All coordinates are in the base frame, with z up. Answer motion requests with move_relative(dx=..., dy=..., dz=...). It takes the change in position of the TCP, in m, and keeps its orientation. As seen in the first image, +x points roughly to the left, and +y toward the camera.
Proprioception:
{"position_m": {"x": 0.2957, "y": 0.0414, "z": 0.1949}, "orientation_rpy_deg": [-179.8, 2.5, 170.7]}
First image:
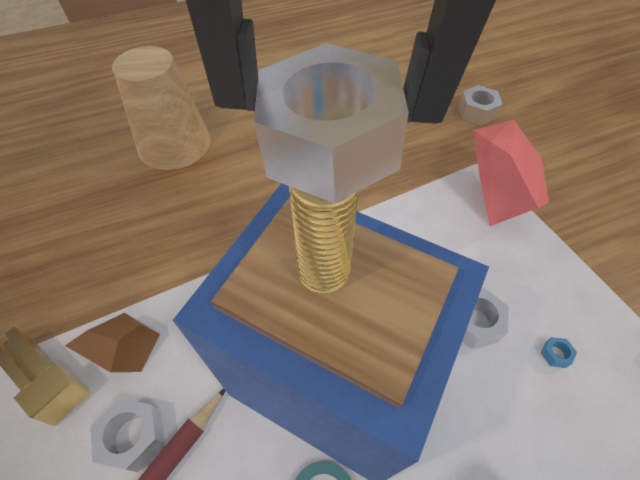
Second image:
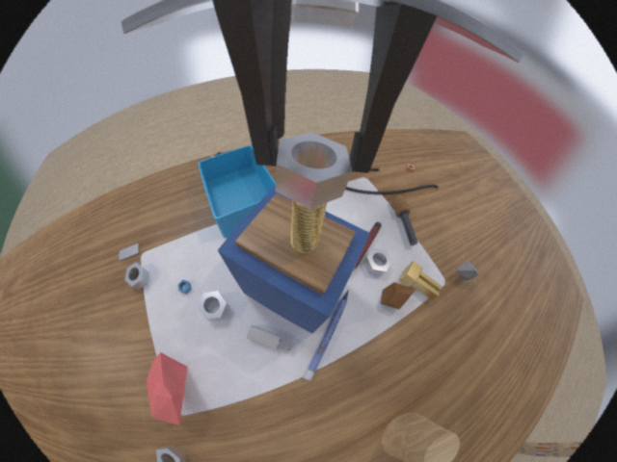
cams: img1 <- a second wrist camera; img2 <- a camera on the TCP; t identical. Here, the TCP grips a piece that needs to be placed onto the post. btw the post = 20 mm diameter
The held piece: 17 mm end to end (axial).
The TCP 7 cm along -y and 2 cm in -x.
move_relative(dx=-0.0200, dy=-0.0700, dz=0.0000)
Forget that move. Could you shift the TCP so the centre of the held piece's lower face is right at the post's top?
move_relative(dx=0.0019, dy=0.0006, dz=-0.0108)
